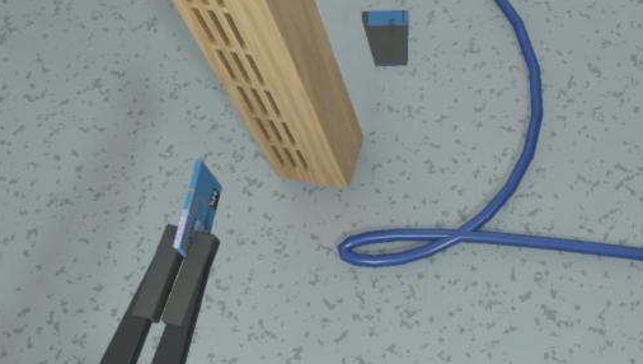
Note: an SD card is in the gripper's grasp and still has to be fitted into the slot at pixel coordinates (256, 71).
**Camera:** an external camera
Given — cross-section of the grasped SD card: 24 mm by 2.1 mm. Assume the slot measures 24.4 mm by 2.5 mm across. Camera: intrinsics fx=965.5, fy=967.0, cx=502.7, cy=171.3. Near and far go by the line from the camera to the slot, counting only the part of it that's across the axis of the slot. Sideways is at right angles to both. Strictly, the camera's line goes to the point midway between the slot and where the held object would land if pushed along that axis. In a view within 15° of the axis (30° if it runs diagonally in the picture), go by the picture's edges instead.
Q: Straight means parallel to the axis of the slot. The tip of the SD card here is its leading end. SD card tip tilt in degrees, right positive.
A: -4.3

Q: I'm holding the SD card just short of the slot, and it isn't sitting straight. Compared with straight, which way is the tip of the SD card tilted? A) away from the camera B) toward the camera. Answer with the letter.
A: A

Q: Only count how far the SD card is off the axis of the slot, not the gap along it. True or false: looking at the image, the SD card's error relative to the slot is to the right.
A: False
